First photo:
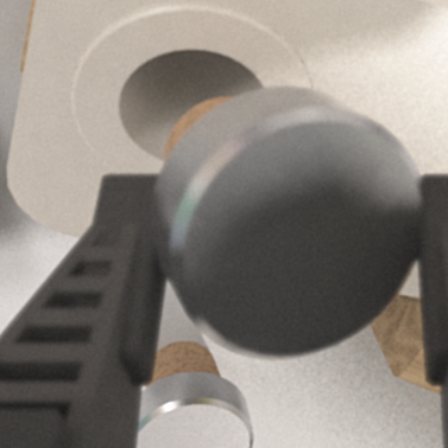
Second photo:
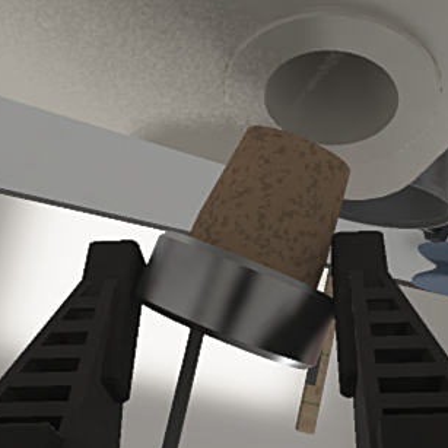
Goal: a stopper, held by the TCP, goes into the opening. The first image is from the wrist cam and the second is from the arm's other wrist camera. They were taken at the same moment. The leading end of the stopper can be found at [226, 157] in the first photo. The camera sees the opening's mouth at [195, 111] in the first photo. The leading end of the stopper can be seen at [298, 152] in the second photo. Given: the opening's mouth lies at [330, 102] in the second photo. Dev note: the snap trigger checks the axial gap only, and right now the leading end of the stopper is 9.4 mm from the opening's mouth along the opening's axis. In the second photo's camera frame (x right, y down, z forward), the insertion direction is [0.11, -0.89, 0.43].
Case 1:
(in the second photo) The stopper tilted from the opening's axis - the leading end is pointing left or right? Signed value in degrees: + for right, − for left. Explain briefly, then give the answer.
Leading end at [298, 152]
20 mm back along its center line: [244, 283]
If it were straight, that would be at [283, 279]
The difference has a component of 42.0 px left
At about 7.52 px/mm, that's 42.0 / 7.52 = 5.6 mm
Its tail end leans asin(5.6 / 20) = 16° that way, so its leading end points right
=> 16

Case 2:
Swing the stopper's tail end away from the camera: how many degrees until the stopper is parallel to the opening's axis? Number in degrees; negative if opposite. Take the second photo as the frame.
-23

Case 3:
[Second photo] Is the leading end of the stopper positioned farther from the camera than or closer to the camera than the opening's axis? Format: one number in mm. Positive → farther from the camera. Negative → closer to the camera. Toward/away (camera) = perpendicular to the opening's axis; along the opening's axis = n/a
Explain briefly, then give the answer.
The second photo: leading end at [298, 152], opening at [330, 102]
The first photo: leading end at [226, 157], opening at [195, 111]
Let g be the gap along the axis, d the offset away from the second photo's camera, and s the offset to the right in the second photo
s ≈ -3.8 mm
In the second photo it looks 7.0 mm out along the axis: 0.74 g + 0.67 d + 0.02 s = 7.0
In the first photo it looks 5.6 mm out along the axis: 0.62 g - 0.78 d + 0.05 s = 5.6
Solving: g = 9.5 mm, d = 0.1 mm
=> 0.1

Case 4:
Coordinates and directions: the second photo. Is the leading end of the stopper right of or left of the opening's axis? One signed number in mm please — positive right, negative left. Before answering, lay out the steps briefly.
Leading end at [298, 152], opening at [330, 102]
Gap along the axis ≈ 9.4 mm
Pushed straight in, it lands at [304, 100]
Its miss has a component of 25.9 px left
Scale that way ≈ 6.82 px/mm
Offset = 25.9 / 6.82 = 3.8 mm
=> -3.8
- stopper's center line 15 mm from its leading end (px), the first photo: [266, 199]
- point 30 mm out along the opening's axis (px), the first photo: [196, 288]
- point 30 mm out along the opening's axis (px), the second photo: [313, 286]
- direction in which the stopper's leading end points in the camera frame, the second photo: [0.38, -0.92, 0.04]
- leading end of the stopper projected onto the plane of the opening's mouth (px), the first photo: [224, 110]
